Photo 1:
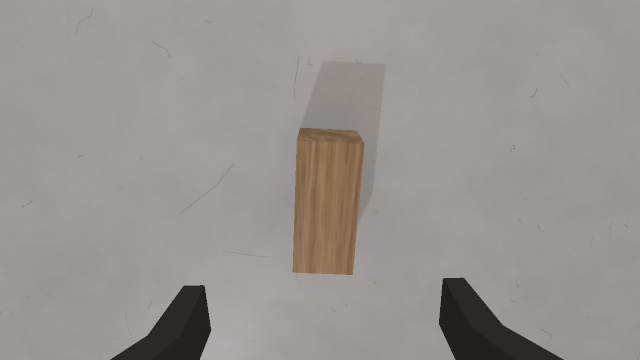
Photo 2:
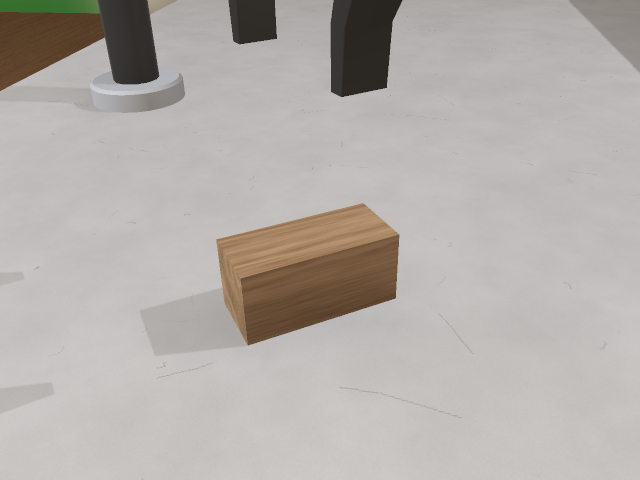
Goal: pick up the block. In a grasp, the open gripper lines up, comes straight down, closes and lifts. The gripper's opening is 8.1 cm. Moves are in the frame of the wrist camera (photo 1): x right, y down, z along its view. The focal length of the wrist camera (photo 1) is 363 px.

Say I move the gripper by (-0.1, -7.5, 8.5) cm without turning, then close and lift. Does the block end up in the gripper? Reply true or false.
true

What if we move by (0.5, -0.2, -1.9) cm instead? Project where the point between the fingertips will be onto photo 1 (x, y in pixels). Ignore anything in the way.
(343, 319)

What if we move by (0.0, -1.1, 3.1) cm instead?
(323, 256)

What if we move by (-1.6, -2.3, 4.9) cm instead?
(289, 223)

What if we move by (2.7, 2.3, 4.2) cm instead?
(382, 324)

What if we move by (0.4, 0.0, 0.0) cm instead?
(335, 305)

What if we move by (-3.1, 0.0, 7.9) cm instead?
(267, 257)

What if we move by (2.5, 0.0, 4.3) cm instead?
(375, 273)
